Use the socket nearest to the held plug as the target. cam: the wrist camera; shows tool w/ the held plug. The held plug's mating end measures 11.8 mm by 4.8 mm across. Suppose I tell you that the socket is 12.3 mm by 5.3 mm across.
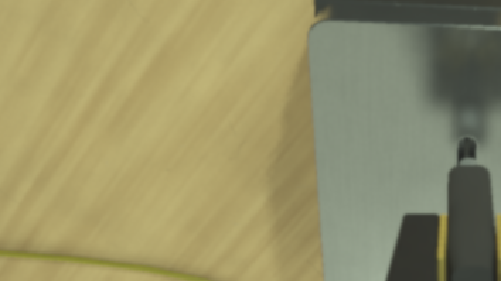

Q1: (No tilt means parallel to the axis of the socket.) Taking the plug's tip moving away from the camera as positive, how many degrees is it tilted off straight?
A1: 3.4°
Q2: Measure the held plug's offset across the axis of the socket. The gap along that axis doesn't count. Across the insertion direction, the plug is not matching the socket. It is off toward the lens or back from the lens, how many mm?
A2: Back from the lens, 1 mm.
